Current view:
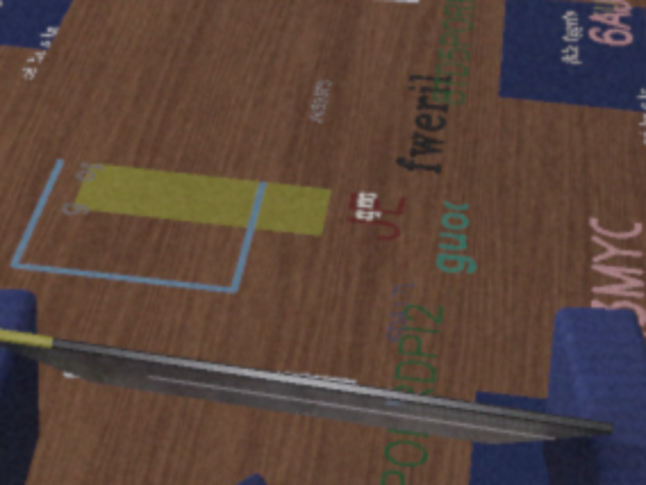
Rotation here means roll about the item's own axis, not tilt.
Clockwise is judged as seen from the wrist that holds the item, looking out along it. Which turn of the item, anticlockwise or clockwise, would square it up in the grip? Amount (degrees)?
Anticlockwise, 7 degrees
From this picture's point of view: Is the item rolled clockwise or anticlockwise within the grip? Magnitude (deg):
Clockwise, 7 degrees
